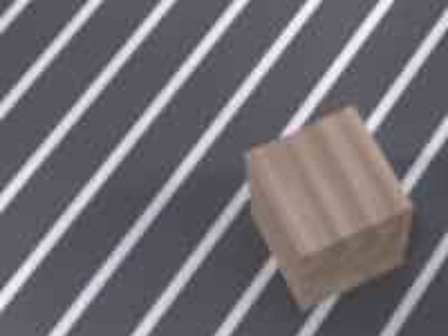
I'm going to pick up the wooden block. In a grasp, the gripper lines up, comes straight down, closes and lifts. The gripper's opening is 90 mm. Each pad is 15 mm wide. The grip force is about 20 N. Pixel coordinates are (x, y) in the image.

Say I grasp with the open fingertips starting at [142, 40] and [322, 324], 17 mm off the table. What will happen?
It slips out as the fingers close.
